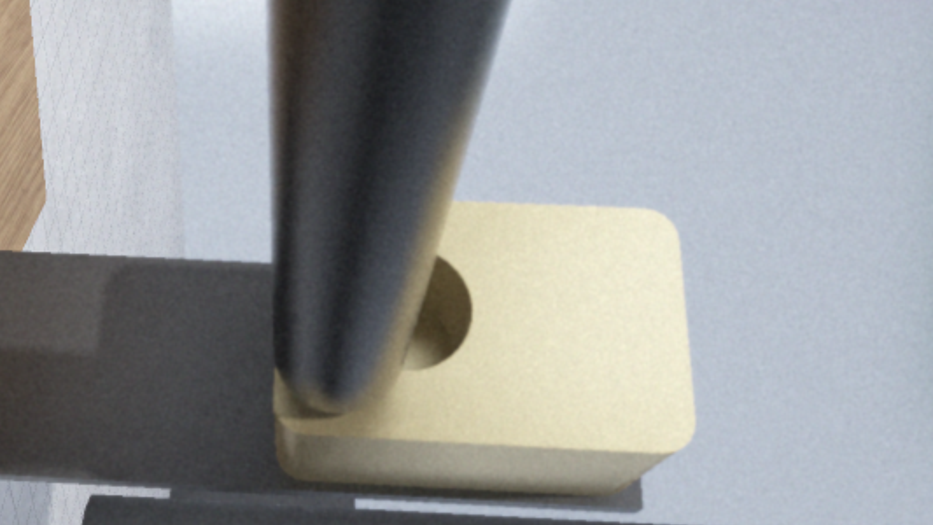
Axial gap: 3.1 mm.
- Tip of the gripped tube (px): (339, 349)
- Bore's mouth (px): (406, 307)
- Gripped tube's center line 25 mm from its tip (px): (347, 285)
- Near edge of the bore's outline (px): (394, 369)
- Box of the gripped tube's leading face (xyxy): [273, 289, 404, 413]
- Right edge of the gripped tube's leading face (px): (403, 363)
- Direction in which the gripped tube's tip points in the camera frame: [0.01, 0.43, 0.90]
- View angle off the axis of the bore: 20°
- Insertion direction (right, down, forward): [0.02, 0.39, 0.92]
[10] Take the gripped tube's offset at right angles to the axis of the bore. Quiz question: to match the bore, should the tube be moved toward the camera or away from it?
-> Away from it
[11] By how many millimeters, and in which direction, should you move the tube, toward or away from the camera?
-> 10.1 mm away from the camera
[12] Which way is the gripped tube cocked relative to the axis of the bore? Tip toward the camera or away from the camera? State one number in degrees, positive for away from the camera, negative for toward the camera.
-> -2
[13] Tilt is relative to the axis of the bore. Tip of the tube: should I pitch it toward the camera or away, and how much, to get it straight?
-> Away, 2°
